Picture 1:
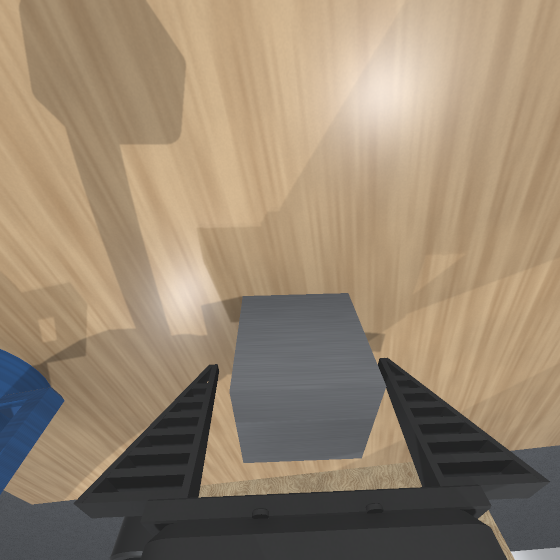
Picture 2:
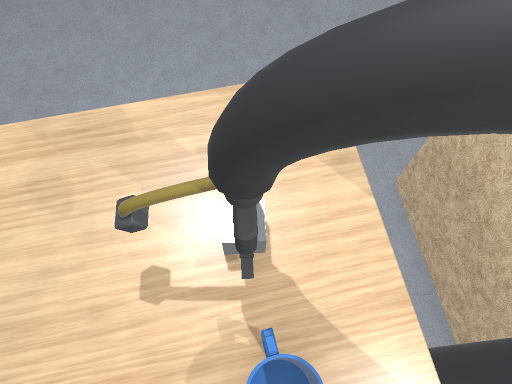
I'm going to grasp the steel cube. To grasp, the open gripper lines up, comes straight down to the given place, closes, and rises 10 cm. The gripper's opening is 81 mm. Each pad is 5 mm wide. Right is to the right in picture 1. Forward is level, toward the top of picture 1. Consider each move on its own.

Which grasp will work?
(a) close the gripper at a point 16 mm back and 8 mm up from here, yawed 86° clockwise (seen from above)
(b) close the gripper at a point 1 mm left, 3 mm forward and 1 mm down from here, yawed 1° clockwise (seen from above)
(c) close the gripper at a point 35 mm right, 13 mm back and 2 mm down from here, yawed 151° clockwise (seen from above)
(b)

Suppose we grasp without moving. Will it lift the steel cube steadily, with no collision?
Yes

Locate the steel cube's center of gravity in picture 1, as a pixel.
(299, 372)
